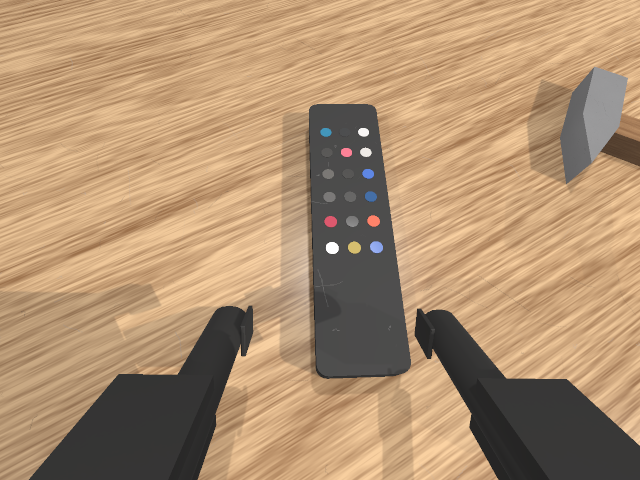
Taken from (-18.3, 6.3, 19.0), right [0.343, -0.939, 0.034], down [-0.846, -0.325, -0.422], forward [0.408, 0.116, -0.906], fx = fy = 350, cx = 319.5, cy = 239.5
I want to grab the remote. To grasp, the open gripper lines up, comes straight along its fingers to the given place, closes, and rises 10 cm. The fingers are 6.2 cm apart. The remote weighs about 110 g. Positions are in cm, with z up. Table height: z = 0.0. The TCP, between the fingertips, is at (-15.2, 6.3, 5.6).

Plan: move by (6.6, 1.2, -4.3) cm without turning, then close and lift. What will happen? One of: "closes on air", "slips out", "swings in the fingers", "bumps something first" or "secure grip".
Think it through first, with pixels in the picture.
Open fingertips: (293, 219) and (401, 221)
Their height above the table: 1.3 cm
Way in: clear.
The fingers overlap it by 1.1 cm from their tips.
Width at the pads: 4.4 cm
Once gripped, the pads press on it head-on.
Weight: about 110 g
Center of mass: (349, 222)
The pads can hold that.
Answer: secure grip

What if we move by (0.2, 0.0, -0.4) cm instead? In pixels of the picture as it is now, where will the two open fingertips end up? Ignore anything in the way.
(256, 316) and (413, 319)

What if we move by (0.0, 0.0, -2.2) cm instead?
(260, 329) and (401, 332)
